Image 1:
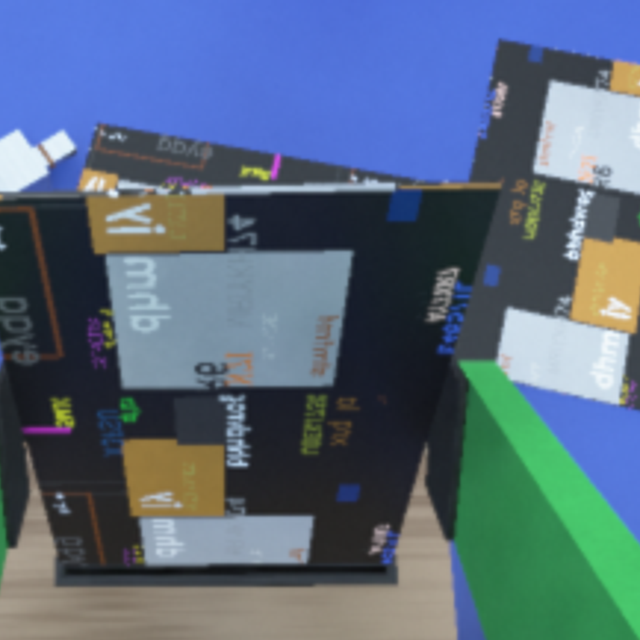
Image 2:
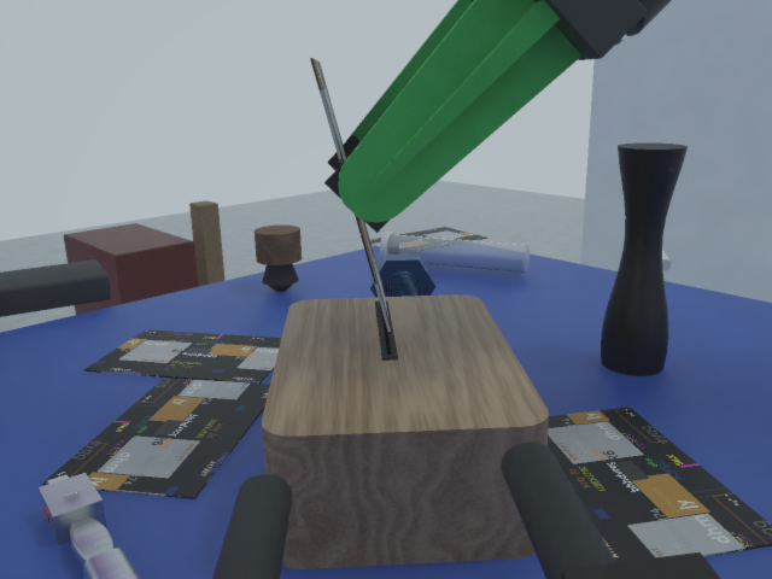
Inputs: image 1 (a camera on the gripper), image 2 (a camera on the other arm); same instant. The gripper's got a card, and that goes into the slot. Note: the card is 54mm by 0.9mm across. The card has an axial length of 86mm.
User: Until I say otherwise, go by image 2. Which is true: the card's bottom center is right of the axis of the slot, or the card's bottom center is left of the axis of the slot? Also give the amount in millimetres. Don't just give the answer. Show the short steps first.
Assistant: Bottom at [385, 306], slot at [385, 325]
Gap along the axis ≈ 7.3 mm
Pushed straight in, it lands at [385, 325]
Its miss has a component of 0.3 px right
Scale that way ≈ 2.79 px/mm
Offset = 0.3 / 2.79 = 0.1 mm
Answer: Right, 0.1 mm

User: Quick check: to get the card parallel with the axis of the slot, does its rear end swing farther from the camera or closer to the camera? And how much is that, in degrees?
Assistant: 0°
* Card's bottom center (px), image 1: [224, 561]
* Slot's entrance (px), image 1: [224, 569]
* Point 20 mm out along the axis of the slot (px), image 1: [224, 544]
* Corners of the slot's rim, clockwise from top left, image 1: [70, 566], [380, 564], [381, 572], [70, 574]
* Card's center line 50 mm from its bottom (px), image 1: [225, 390]
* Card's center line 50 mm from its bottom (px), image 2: [346, 169]
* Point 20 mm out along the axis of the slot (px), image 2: [384, 271]
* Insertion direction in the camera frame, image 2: [0.02, 0.95, 0.30]
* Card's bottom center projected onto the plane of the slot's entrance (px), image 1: [224, 570]
